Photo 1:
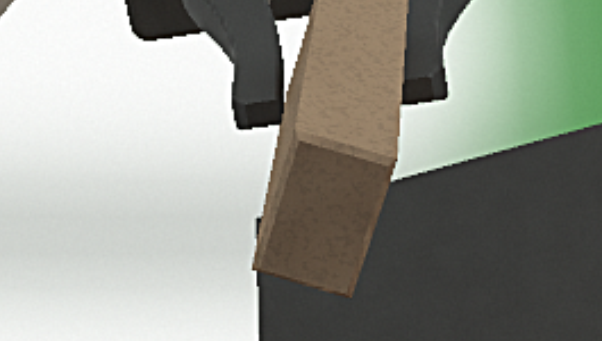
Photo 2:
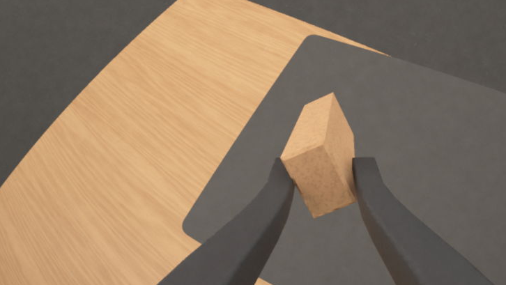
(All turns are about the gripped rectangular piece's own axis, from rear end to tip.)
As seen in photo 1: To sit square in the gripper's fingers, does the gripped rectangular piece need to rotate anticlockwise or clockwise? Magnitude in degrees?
Anticlockwise, 25 deg

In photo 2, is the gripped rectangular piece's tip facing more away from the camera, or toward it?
Away

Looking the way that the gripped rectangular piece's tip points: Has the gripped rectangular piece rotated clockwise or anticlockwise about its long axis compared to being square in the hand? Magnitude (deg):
Anticlockwise, 25 deg
